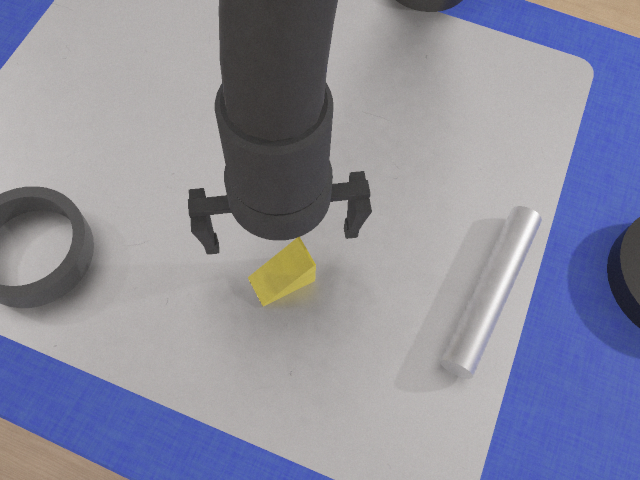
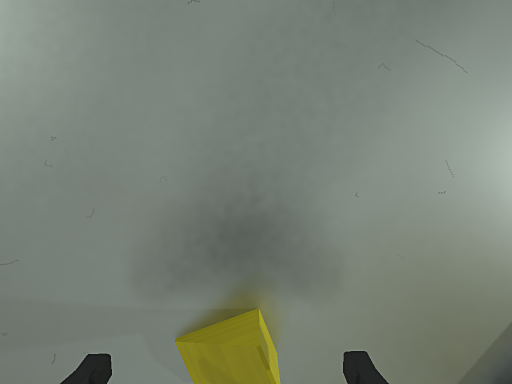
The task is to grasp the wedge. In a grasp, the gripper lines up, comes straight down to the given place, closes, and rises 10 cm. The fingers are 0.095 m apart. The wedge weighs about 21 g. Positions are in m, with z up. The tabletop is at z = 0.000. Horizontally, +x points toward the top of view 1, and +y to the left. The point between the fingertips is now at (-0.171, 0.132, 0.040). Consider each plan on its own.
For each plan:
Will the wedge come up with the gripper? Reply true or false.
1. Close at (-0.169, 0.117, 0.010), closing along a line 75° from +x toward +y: false
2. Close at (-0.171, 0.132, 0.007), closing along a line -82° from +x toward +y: false
